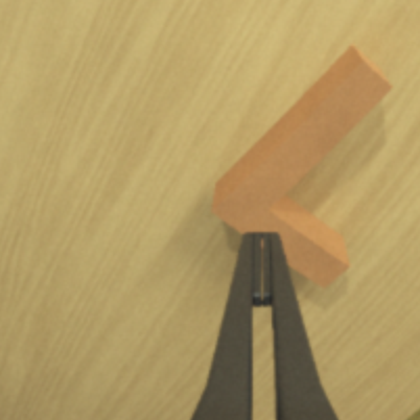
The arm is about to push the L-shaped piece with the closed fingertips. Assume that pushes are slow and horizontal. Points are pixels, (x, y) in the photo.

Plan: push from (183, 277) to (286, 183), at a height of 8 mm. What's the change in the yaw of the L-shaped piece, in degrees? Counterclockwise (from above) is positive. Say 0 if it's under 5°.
0
